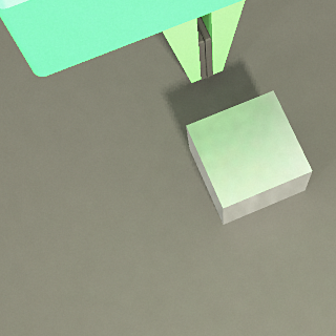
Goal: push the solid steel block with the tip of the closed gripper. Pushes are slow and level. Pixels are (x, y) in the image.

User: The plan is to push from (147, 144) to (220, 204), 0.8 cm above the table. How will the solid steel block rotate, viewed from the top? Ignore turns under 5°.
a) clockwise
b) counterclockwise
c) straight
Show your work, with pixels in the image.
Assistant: In the image, it goes mostly right.
The center of mass is at (247, 159).
The push's line passes below the center of mass.
Pushing right, below the center of mass, turns it counterclockwise.
Answer: b
